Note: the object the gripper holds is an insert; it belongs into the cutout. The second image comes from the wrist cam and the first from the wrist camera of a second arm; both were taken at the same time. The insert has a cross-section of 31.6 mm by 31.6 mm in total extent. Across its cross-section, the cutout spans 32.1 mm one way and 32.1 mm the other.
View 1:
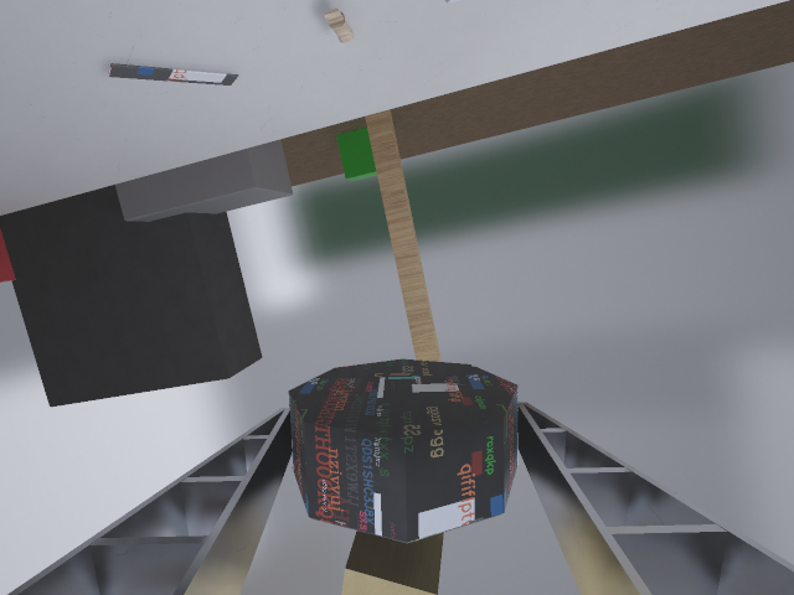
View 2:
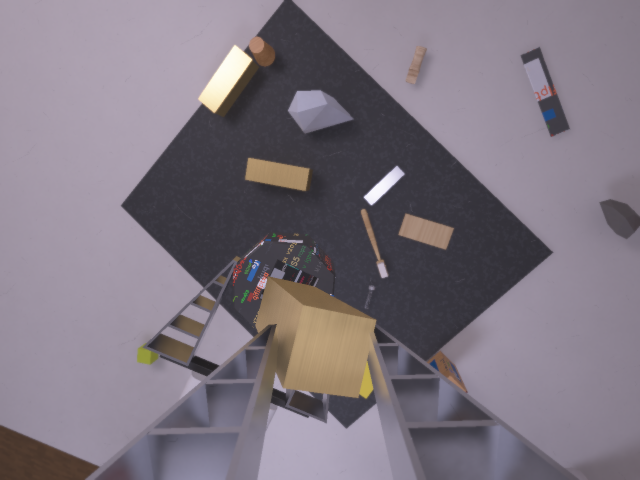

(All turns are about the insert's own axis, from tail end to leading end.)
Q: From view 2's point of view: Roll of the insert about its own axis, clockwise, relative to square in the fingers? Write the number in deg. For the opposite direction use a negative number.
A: 16
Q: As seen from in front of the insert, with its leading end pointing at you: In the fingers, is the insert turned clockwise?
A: no
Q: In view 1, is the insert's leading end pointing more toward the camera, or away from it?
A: toward
